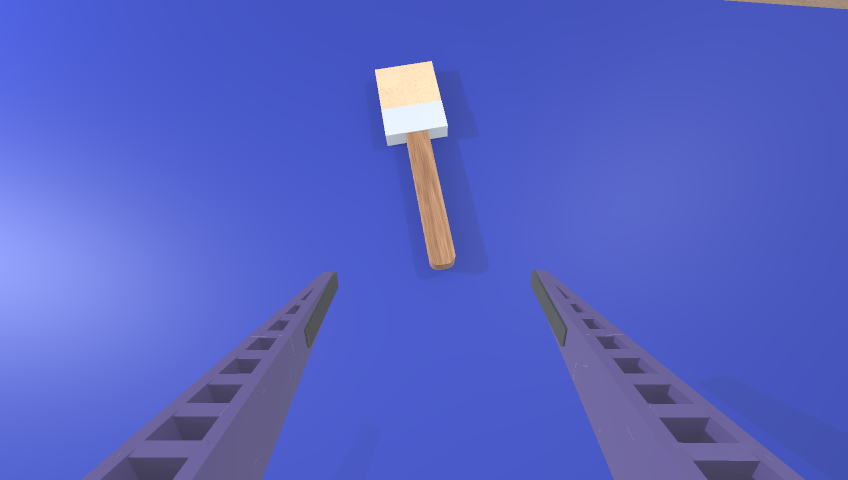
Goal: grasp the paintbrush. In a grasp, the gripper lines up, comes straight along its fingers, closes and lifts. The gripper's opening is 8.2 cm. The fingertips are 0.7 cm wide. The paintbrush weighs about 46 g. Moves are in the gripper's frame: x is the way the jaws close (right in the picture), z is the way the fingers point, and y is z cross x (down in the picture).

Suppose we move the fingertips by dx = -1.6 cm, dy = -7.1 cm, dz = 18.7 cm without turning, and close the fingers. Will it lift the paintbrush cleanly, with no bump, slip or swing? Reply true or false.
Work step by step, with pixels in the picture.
Open fingertips: [362, 92] and [461, 90]
Their height above the table: 1.1 cm
Way in: clear.
The fingers overlap it by 0.4 cm from their tips.
Width at the pads: 5.0 cm
Once gripped, the pads press on it about 10° from head-on.
Weight: about 46 g
Center of mass: [417, 136]
The pads can hold that.
Answer: true

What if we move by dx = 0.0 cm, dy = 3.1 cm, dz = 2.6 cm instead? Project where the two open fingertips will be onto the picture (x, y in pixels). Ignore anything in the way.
[356, 306] and [512, 305]

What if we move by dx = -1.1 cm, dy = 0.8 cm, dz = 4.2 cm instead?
[338, 252] and [489, 251]

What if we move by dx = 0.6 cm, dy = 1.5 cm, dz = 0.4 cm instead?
[357, 303] and [539, 302]

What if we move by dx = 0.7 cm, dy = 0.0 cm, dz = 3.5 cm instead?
[366, 245] and [526, 243]
